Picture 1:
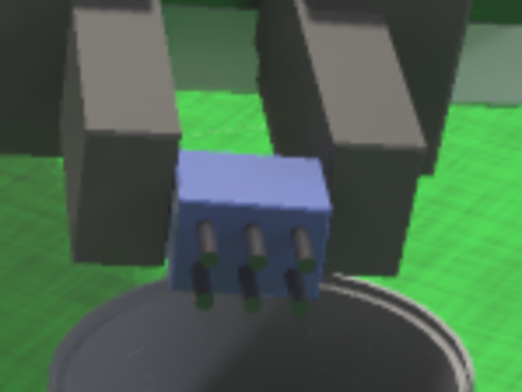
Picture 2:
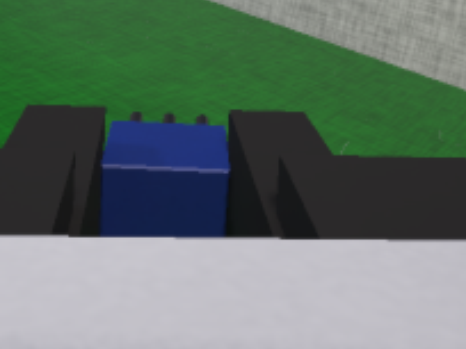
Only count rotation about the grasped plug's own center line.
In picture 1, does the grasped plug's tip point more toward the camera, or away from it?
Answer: toward
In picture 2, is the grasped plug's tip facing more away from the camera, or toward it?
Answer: away
